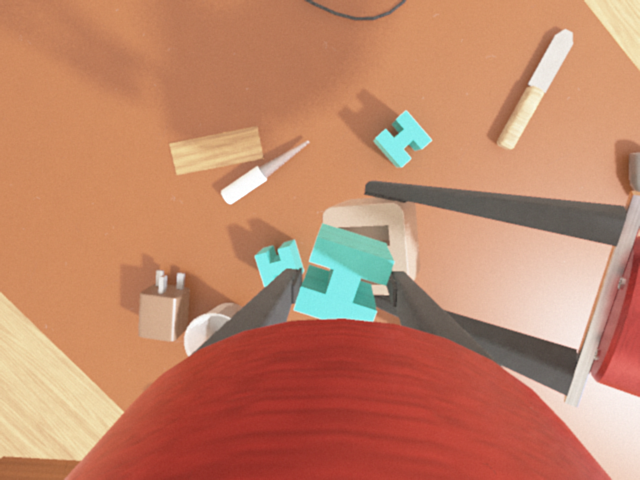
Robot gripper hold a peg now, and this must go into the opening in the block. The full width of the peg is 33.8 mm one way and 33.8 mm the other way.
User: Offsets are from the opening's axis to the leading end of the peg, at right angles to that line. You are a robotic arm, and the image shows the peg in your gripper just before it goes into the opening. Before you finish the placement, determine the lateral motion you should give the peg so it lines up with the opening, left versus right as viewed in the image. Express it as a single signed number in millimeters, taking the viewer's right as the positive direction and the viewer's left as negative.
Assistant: +0.9 mm
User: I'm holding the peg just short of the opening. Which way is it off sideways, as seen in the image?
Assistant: Left.
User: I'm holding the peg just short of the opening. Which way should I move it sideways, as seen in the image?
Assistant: Right.
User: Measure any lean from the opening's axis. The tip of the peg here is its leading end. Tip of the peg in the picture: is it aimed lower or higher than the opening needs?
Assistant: lower
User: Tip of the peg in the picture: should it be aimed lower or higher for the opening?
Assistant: higher
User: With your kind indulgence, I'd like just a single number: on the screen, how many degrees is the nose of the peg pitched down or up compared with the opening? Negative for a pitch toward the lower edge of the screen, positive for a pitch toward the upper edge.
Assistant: -3.2°
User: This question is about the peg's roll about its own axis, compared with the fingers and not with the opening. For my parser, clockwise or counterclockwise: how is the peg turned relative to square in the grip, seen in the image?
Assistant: clockwise
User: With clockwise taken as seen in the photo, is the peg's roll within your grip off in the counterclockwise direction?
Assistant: No
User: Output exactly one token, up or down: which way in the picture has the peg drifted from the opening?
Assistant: up
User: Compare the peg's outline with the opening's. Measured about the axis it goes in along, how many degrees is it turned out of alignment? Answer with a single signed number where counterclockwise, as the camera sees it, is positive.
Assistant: -24.2 degrees
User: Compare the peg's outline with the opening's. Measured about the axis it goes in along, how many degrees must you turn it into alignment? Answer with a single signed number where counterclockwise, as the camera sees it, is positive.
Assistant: +24.2 degrees
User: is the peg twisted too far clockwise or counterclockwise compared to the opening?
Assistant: clockwise
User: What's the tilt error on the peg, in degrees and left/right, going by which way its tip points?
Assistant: 20.6° left
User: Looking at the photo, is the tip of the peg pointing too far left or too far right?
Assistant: It's pointing too far left.
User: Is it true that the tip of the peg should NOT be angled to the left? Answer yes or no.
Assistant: yes
